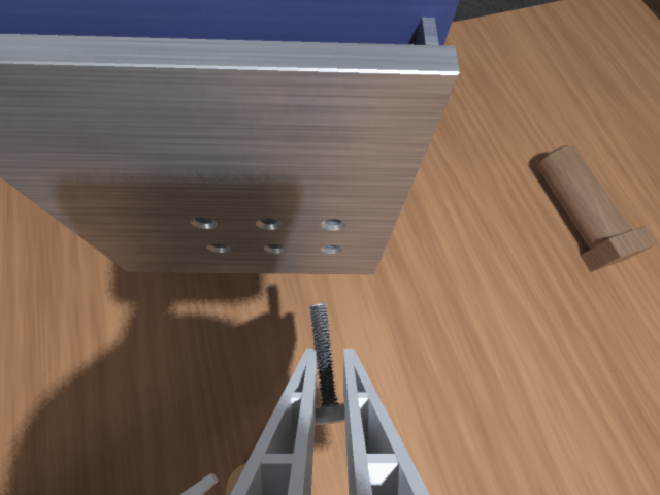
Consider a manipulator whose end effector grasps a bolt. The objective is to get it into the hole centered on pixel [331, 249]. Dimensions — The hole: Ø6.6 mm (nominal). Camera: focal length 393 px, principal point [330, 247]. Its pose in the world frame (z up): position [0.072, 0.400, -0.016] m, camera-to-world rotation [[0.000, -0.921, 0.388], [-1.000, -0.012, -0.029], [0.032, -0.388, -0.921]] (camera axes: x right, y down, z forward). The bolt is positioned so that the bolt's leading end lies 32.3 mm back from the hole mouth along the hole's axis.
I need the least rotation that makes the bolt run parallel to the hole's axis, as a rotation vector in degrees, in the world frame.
[0, 4, -7]
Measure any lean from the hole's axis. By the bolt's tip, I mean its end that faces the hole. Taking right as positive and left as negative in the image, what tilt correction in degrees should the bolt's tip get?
7°
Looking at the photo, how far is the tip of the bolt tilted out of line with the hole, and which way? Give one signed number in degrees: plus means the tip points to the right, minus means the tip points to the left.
-7°
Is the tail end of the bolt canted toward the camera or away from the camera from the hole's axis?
away
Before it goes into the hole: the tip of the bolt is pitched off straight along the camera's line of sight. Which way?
Toward the lens
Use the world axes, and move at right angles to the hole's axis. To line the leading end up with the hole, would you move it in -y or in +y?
-y
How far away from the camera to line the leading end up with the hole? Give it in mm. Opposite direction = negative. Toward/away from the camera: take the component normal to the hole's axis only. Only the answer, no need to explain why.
30.8
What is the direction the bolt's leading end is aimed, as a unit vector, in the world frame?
[0.99, 0.13, 0.07]
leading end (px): [317, 305]
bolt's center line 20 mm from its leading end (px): [325, 370]
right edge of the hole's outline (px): [338, 249]
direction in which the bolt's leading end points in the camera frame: [-0.12, -0.94, 0.32]
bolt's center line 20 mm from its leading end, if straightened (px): [317, 370]
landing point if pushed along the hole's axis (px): [319, 216]
